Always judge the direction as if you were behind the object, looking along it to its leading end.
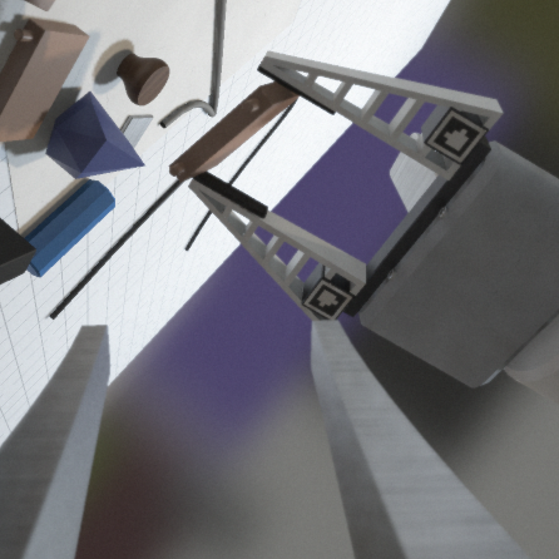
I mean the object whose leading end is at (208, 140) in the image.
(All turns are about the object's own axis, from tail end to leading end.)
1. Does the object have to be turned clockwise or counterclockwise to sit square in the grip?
clockwise
